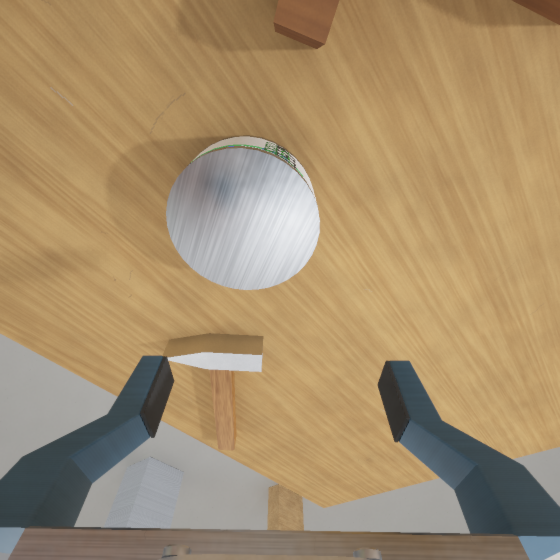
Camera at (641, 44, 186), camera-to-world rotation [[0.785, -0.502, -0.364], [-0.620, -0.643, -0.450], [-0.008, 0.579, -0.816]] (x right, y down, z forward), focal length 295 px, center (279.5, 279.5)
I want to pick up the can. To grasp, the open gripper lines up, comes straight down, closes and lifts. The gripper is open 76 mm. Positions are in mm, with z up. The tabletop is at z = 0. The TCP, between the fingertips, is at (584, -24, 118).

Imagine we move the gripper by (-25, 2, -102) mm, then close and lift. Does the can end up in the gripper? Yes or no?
No

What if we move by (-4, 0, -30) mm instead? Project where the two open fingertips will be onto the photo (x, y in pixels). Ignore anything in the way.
(186, 316) and (355, 320)

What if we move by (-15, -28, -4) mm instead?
(202, 406) and (376, 410)

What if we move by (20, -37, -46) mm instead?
(280, 316) and (425, 319)

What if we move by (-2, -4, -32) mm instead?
(196, 317) and (361, 321)
